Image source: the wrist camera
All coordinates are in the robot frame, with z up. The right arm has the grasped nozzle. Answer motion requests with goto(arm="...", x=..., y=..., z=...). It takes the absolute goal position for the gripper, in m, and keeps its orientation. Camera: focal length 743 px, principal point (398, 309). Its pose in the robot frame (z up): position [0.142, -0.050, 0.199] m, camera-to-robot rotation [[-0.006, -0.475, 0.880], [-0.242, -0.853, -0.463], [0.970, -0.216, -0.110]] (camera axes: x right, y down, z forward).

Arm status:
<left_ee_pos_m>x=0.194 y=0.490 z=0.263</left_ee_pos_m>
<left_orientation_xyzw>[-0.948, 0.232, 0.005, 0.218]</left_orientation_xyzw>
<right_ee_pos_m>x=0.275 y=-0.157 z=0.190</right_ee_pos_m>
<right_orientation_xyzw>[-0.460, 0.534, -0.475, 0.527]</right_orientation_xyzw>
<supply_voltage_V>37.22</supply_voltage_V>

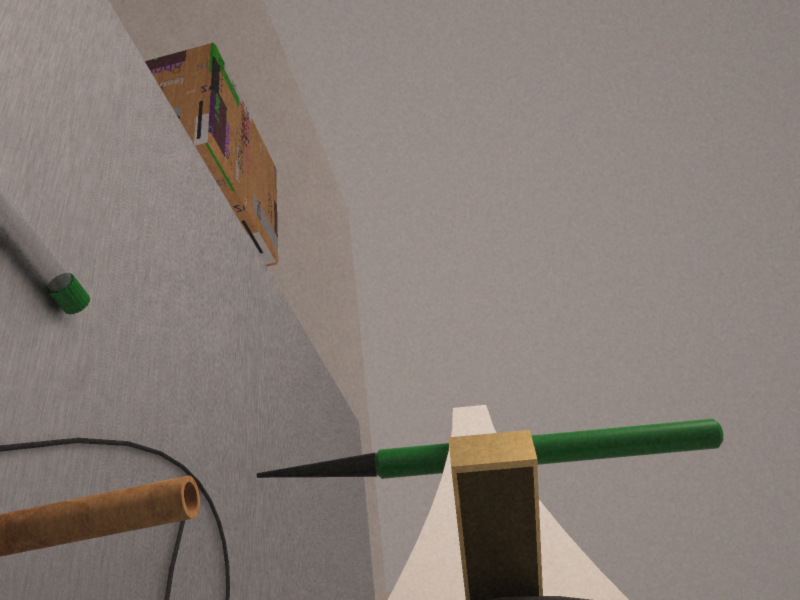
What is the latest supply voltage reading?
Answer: 37.22 V
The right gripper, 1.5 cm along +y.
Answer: goto(arm="right", x=0.275, y=-0.142, z=0.190)
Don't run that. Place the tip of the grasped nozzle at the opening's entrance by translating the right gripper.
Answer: goto(arm="right", x=0.266, y=-0.152, z=0.179)
